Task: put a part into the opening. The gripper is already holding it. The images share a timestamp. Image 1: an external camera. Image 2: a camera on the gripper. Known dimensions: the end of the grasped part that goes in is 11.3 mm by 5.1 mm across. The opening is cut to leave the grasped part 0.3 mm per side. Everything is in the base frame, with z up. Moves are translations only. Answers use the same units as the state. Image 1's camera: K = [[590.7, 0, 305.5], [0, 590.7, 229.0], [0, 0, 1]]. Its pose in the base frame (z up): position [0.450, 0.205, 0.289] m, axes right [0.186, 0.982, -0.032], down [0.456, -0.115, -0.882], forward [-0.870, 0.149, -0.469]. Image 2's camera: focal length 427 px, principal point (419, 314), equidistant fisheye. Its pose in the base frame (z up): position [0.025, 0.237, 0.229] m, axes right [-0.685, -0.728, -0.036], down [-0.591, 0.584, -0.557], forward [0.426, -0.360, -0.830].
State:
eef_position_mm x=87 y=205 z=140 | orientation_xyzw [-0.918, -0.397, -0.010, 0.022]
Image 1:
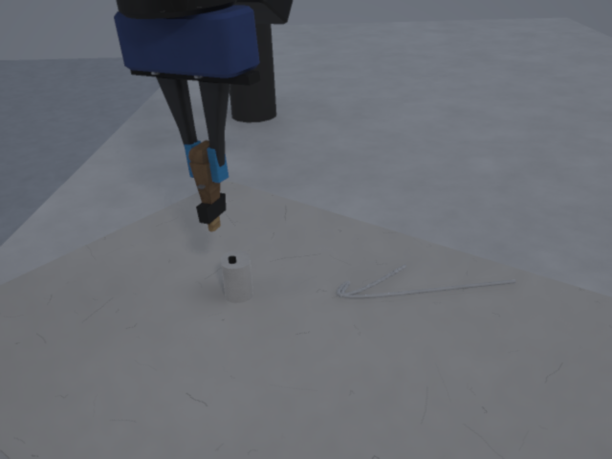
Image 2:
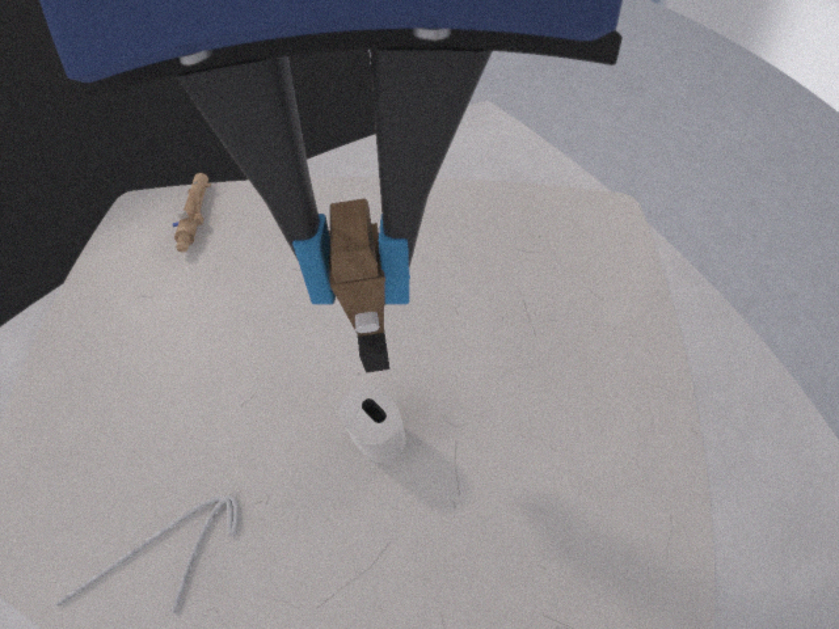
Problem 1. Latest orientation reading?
[-0.918, -0.397, -0.010, 0.022]
